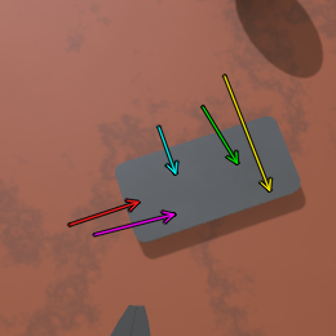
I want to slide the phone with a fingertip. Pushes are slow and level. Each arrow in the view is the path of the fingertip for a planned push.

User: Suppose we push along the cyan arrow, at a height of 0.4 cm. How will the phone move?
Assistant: It slides, and turns counterclockwise by about 20° (seen from above).
